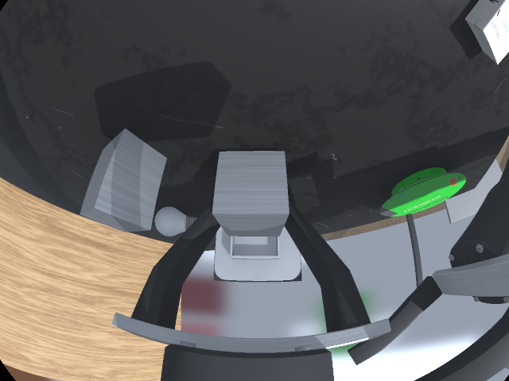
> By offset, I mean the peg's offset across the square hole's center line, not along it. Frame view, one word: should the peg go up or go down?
down
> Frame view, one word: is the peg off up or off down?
up
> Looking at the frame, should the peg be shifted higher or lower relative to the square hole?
Lower
